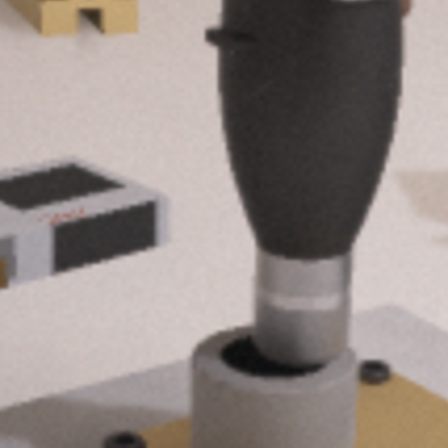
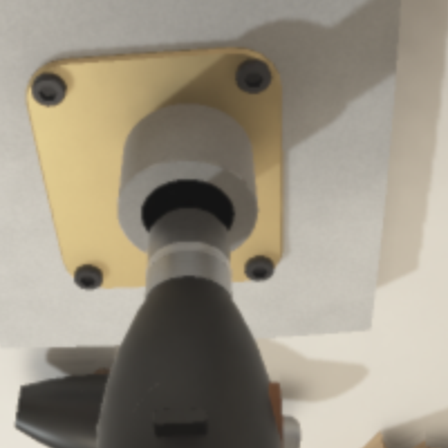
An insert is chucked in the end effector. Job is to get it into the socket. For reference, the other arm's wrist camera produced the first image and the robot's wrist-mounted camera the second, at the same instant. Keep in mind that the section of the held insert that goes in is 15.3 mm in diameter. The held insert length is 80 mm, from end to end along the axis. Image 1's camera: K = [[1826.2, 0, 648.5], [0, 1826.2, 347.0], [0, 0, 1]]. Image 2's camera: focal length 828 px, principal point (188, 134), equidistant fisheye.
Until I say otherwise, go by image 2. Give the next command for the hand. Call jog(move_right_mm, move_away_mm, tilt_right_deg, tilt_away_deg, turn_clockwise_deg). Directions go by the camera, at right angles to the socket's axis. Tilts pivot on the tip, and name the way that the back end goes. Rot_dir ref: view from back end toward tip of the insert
jog(-0.2, -4.9, 0, 0, 0)
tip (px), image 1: (301, 348)
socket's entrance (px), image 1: (275, 355)
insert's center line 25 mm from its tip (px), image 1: (306, 202)
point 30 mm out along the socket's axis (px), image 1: (280, 177)
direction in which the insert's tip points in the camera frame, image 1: [-0.11, 0.91, 0.40]
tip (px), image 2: (188, 235)
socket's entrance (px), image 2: (187, 215)
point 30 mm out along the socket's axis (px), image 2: (187, 340)
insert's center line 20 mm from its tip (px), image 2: (188, 314)
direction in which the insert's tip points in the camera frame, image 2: [0.00, -0.59, 0.81]
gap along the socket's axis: 0.1 mm
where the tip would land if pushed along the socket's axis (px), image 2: (188, 234)
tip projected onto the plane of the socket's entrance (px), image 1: (301, 349)
